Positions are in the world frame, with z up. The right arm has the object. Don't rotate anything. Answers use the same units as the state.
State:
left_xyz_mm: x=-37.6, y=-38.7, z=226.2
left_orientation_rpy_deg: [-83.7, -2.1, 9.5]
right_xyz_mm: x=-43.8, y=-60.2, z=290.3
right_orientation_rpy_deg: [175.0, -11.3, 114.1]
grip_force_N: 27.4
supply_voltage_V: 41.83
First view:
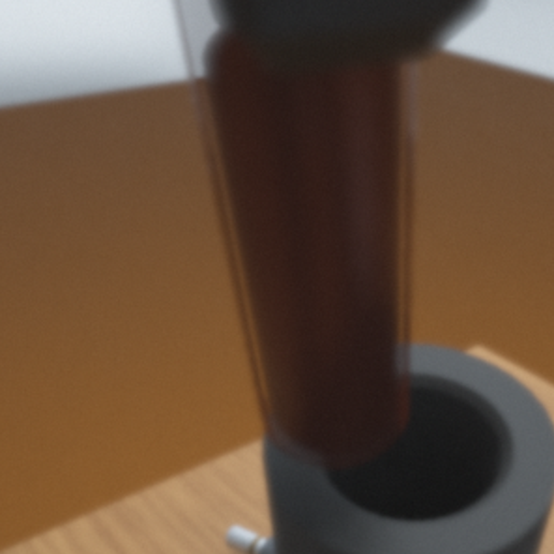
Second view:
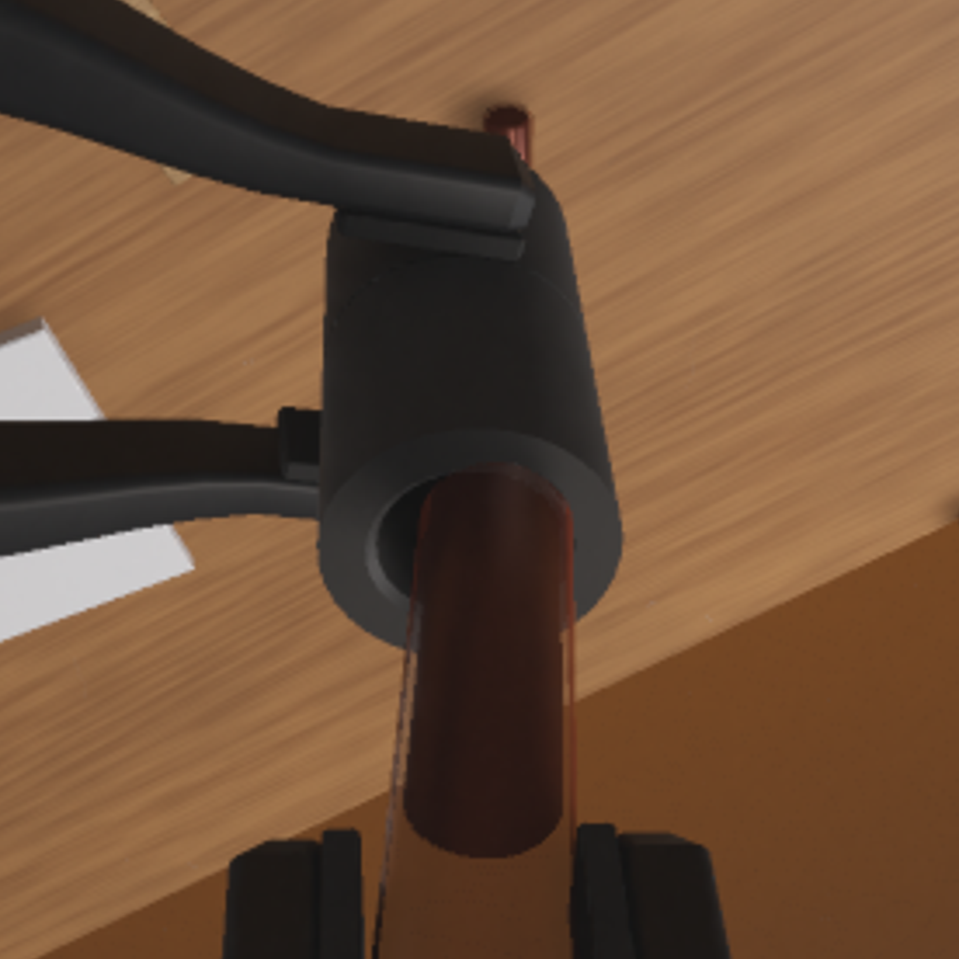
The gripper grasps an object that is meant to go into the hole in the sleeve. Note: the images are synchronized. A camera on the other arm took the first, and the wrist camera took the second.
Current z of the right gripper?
290.3 mm
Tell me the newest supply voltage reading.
41.83 V
